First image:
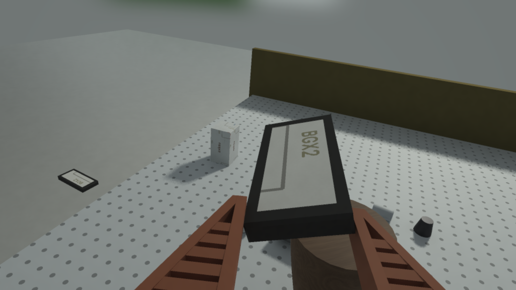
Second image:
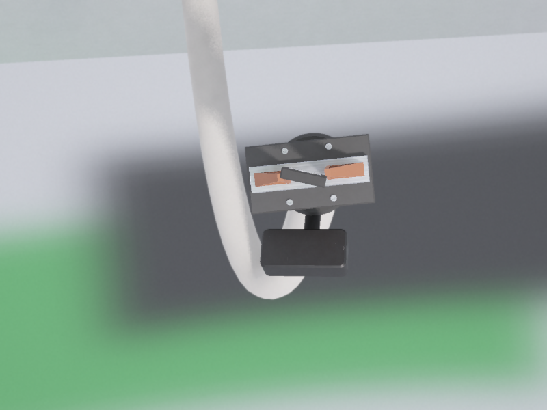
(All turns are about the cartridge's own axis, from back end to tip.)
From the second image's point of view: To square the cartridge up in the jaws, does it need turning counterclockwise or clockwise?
Counterclockwise

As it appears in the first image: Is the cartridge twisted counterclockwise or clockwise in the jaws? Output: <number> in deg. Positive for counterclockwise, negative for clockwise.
18.0

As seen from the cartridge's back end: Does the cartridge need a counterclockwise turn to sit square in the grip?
No
